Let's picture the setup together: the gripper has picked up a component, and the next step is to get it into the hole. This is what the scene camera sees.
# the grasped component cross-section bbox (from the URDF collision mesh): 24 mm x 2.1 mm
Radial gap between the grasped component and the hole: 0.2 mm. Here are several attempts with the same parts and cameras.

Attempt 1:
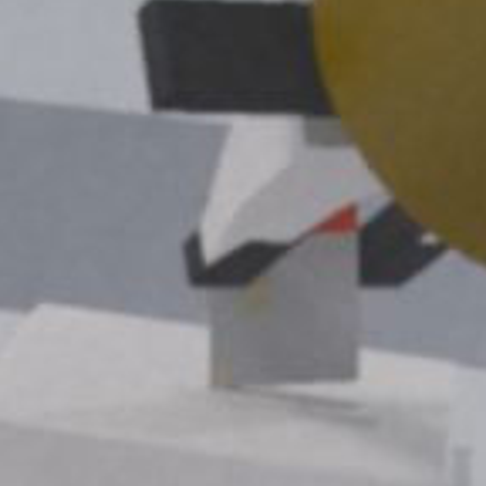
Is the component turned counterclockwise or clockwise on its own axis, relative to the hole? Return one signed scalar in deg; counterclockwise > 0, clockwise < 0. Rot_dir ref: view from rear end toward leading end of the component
9
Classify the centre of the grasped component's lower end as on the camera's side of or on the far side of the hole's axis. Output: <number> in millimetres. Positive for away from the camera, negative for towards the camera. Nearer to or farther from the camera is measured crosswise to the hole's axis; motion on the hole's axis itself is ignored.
-0.1
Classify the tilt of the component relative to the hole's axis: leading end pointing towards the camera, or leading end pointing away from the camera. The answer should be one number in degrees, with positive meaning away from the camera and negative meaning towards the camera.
3
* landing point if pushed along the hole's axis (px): (282, 396)

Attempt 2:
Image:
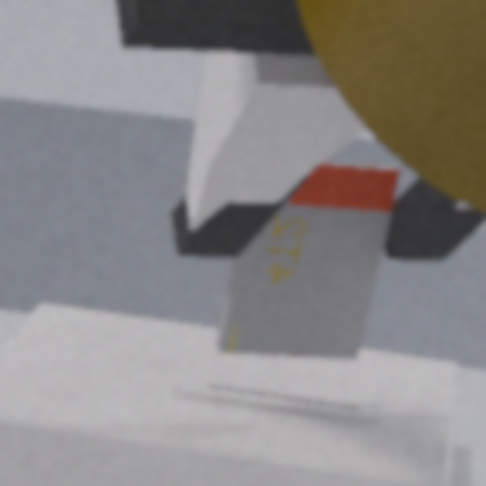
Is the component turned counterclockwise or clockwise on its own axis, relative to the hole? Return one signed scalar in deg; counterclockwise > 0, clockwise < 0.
27
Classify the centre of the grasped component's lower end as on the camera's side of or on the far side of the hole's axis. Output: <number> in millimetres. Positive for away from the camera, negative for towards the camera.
-5.4
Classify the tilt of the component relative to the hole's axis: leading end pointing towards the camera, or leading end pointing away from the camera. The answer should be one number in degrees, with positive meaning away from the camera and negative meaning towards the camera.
4
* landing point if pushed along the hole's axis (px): (278, 405)

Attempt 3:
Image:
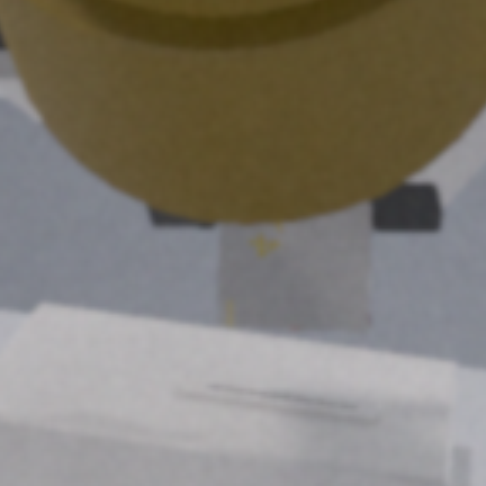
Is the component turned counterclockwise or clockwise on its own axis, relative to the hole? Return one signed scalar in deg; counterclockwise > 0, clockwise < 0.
0
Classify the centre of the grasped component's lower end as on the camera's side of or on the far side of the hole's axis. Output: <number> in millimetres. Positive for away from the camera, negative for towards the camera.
-2.3
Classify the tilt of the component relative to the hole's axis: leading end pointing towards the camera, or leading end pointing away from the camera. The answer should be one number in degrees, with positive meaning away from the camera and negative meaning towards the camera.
3
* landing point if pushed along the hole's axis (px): (282, 400)

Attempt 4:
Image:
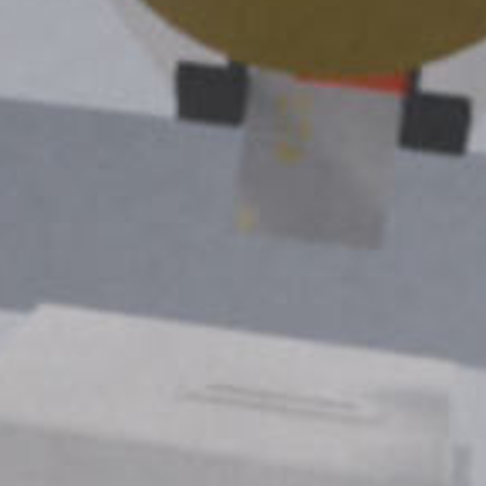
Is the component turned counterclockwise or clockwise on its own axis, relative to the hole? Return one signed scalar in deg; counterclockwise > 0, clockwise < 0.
0
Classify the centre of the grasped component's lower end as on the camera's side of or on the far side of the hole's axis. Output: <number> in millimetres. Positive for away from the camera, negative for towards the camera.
0.0
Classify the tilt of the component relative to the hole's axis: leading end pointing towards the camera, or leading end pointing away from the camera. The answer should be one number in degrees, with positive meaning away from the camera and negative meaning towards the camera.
0
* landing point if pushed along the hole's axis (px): (282, 396)

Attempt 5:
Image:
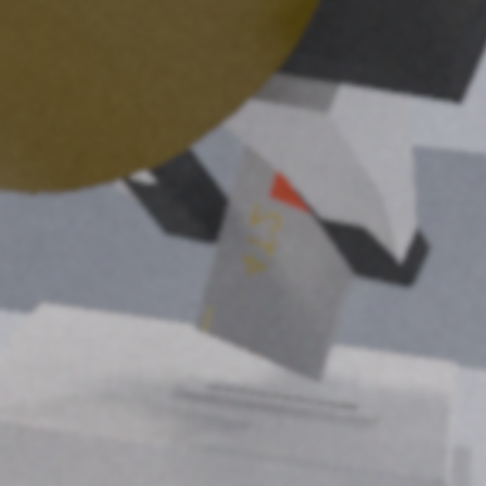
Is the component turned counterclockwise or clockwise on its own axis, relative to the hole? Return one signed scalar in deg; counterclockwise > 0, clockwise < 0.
-26
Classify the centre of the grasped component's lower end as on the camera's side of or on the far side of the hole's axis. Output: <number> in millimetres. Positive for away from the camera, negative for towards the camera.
0.3
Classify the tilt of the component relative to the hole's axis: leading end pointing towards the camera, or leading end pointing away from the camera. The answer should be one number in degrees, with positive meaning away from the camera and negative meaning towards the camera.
1
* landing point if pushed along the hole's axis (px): (251, 392)

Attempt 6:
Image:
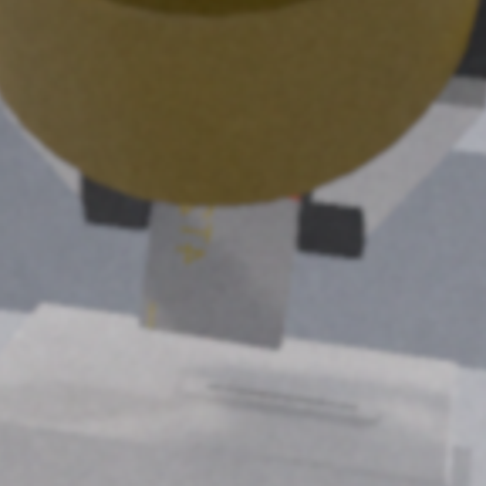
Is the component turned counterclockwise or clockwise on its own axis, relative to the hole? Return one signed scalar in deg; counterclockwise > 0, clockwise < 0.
-6
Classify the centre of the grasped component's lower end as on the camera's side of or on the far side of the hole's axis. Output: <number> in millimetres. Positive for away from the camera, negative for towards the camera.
5.8
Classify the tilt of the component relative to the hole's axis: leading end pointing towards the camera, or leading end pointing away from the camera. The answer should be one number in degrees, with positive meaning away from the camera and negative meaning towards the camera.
0
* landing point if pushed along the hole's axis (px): (204, 376)

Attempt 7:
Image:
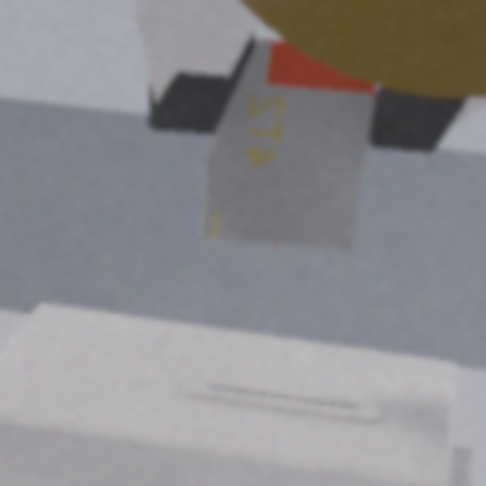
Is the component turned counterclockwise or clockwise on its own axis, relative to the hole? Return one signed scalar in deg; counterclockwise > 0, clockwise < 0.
16
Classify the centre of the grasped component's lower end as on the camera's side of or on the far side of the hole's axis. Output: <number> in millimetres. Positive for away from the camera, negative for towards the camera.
-3.3
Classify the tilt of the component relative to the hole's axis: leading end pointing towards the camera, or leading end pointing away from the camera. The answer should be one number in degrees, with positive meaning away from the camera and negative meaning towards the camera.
3
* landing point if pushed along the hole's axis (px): (252, 398)

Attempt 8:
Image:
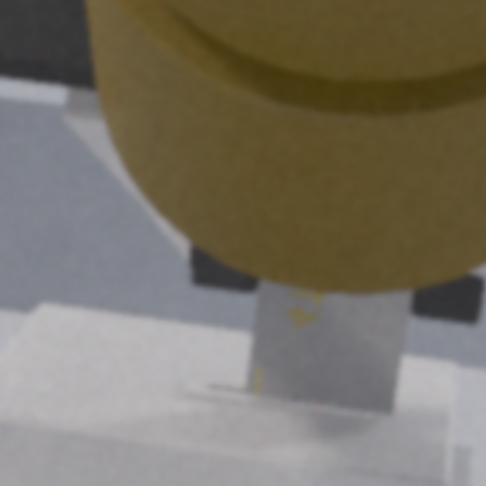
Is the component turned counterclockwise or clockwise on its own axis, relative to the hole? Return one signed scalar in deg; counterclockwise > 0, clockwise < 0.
0
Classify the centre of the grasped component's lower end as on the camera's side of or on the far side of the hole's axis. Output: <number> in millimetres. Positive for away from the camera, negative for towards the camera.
-4.8
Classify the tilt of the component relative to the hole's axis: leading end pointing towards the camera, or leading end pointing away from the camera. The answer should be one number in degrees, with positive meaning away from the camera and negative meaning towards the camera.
0
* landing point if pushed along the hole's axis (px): (317, 409)
